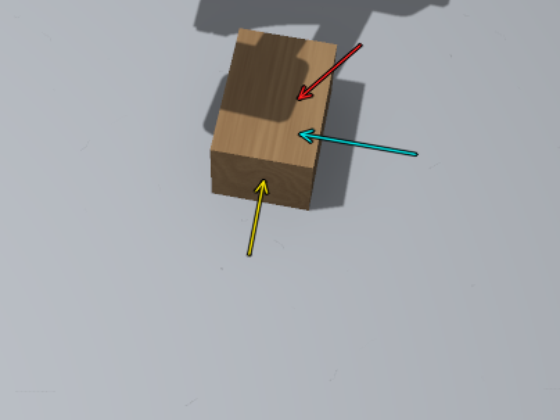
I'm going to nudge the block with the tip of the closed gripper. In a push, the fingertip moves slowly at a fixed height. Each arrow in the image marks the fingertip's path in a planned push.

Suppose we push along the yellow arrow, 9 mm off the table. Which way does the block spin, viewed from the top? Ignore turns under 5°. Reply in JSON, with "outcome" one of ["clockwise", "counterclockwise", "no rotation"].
{"outcome": "no rotation"}
